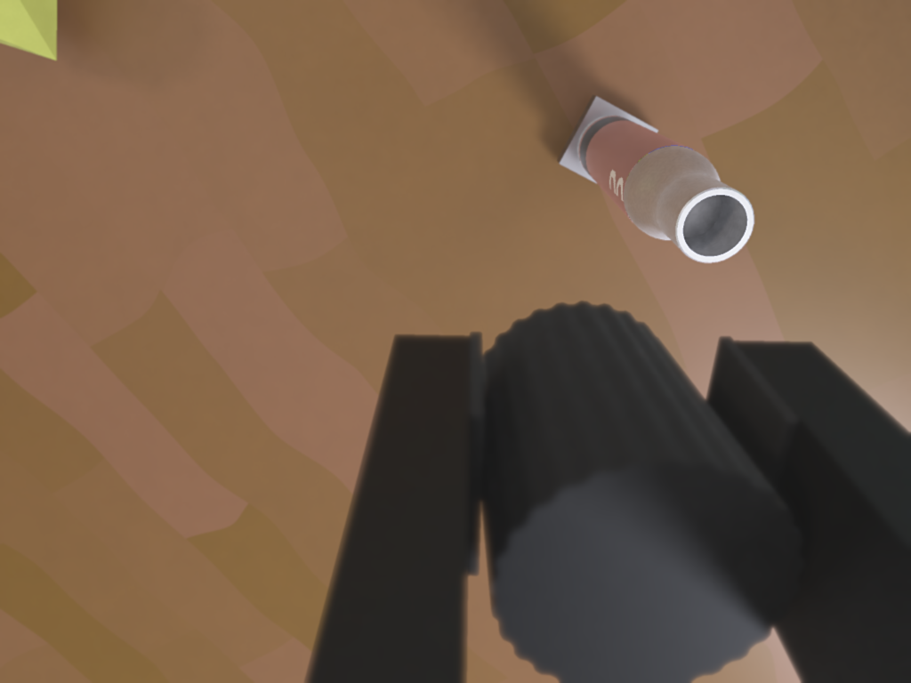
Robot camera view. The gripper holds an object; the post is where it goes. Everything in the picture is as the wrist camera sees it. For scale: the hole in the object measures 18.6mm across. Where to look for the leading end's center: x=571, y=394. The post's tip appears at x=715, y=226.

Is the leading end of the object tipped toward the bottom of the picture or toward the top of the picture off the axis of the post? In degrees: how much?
0°

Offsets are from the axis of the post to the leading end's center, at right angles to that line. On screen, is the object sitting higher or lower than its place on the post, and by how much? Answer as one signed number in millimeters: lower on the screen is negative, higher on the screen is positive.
-1.2 mm

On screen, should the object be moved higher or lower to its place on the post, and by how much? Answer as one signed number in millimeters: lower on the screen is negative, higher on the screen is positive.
+1.2 mm

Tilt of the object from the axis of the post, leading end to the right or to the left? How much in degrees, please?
3° left

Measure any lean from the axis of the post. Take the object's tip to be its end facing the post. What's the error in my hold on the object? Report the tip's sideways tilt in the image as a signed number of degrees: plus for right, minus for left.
-3°

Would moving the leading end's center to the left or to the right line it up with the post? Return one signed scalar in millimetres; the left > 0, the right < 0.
-40.8

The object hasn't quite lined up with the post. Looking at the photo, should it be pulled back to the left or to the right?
It should be pulled back to the right.

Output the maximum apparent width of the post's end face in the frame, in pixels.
84

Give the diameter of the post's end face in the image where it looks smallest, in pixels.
70

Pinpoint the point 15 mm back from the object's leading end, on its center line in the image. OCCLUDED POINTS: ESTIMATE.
x=602, y=474

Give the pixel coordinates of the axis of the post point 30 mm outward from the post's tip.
x=775, y=271

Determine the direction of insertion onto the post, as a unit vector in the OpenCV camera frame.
[0.03, -0.42, 0.91]

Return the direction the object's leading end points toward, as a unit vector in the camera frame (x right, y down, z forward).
[-0.02, -0.42, 0.91]

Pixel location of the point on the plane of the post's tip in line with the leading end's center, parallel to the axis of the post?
x=525, y=230
